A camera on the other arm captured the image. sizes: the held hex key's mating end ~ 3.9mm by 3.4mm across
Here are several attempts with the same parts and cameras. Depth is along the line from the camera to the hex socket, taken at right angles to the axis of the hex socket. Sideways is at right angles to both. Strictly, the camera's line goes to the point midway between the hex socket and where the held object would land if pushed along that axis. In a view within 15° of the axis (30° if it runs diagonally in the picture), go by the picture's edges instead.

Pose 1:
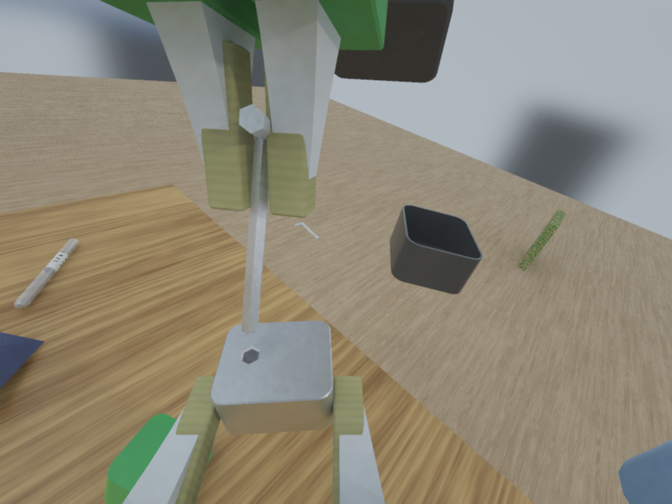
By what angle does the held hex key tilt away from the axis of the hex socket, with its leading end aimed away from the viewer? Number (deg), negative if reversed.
-15
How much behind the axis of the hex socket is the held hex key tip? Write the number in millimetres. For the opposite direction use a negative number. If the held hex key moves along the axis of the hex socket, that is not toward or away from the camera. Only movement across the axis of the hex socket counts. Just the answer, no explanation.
-2
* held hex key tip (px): (249, 330)

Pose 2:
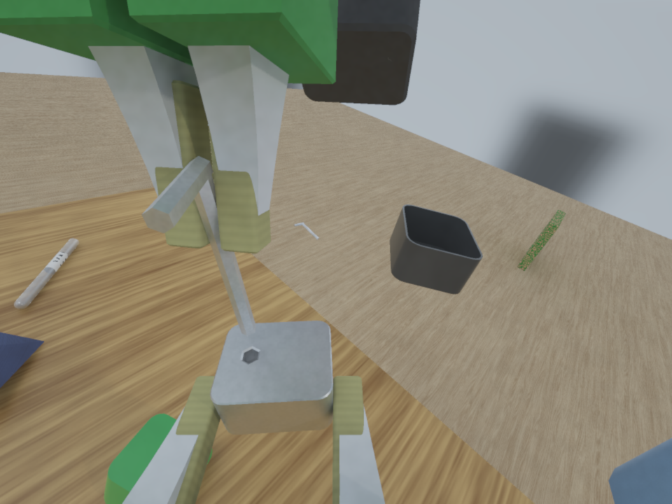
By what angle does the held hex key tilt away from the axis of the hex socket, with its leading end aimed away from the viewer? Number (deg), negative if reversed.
+1
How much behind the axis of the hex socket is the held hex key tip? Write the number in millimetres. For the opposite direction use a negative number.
+3
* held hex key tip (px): (249, 330)

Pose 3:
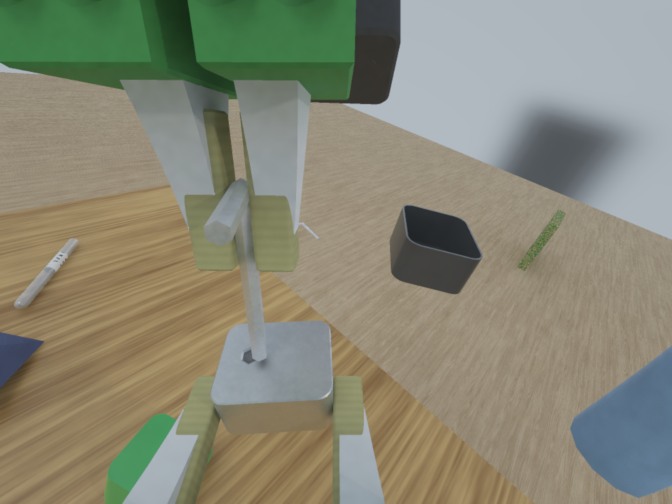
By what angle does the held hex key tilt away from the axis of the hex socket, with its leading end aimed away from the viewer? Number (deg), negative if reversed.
-3
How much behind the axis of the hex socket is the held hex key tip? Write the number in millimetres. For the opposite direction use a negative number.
-2
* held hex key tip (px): (260, 355)
